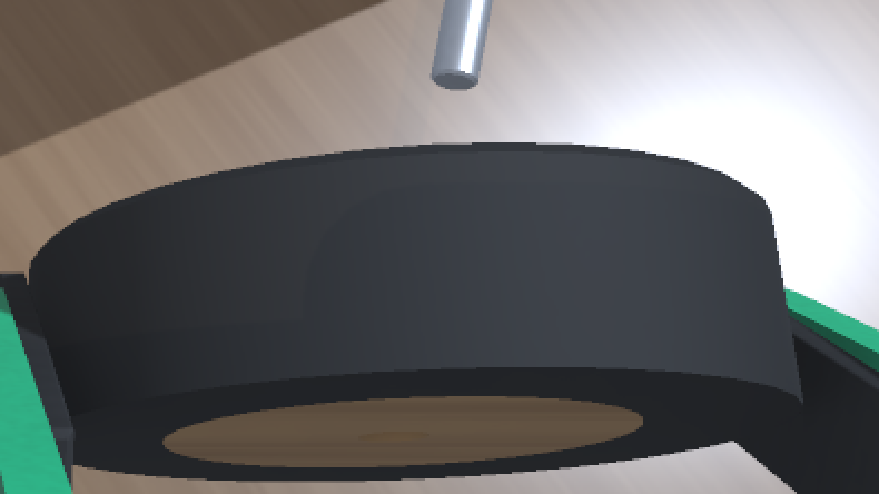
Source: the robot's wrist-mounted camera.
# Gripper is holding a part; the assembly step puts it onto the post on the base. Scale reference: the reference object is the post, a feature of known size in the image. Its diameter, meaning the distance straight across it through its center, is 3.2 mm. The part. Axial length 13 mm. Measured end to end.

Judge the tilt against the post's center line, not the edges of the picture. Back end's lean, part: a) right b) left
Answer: a
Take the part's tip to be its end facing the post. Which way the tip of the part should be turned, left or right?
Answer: It should be turned to the right.
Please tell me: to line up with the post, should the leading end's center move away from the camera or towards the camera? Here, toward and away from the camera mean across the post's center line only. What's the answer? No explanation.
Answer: towards
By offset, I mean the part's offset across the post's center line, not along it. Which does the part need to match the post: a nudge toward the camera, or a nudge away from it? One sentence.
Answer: It needs a nudge toward the camera.
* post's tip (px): (453, 82)
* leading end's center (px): (376, 251)
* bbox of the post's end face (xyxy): [430, 72, 477, 92]
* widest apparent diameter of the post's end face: 48 px
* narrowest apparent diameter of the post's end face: 19 px
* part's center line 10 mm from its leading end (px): (389, 393)
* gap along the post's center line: 12.9 mm
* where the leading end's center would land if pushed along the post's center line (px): (408, 84)
